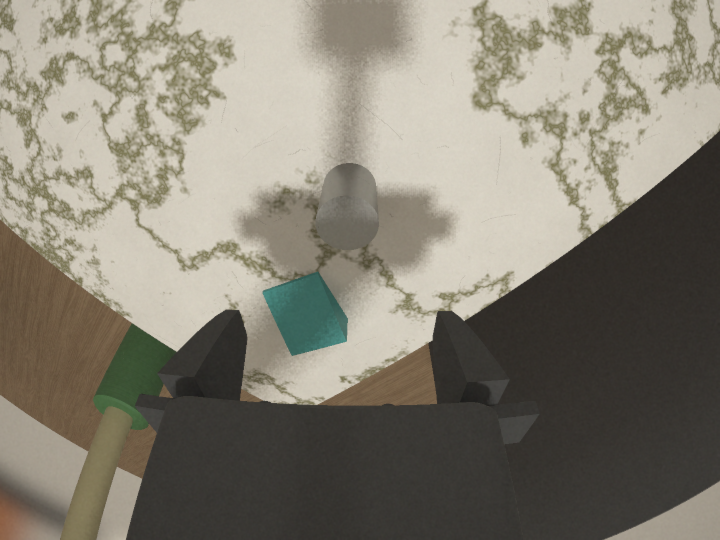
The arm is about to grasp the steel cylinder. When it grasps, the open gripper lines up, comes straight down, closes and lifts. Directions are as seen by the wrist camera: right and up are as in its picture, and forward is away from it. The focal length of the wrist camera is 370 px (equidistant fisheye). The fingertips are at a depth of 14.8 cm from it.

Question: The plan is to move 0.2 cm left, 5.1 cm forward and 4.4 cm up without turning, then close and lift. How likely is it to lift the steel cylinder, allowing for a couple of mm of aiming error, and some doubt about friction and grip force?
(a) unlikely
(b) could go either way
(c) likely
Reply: a

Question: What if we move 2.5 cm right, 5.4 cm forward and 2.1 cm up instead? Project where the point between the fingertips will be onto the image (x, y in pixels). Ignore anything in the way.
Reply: (389, 273)

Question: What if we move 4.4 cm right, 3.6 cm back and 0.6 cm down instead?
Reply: (469, 360)

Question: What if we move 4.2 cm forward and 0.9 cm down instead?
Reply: (342, 330)

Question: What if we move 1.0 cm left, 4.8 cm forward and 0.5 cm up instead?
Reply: (325, 303)
